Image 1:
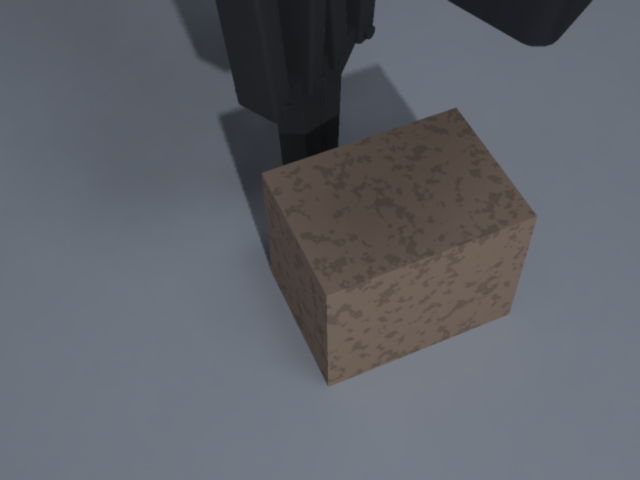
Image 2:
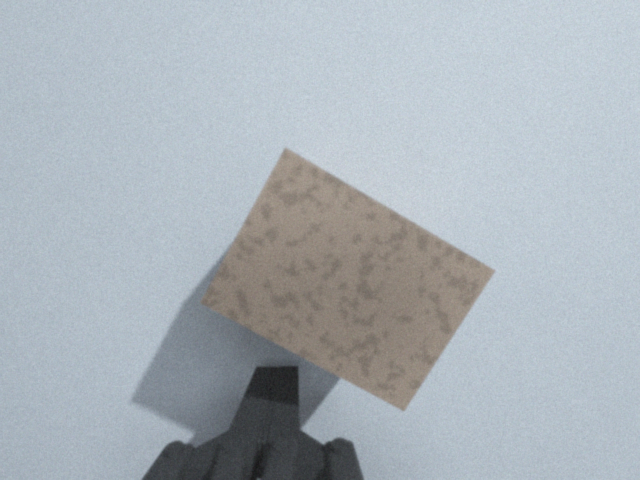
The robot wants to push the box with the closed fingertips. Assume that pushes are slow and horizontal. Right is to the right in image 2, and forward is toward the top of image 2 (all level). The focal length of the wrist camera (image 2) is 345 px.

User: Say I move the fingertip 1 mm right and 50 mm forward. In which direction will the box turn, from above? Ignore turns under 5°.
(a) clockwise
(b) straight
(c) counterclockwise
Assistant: a

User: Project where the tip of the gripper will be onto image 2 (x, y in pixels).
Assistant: [278, 256]

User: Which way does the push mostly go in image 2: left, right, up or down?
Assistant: up

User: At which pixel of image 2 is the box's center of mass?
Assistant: [340, 266]

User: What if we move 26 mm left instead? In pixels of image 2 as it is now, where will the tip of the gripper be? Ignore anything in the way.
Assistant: [210, 381]

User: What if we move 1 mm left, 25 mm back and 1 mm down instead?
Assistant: [276, 436]

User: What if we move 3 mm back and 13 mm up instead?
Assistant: [274, 407]
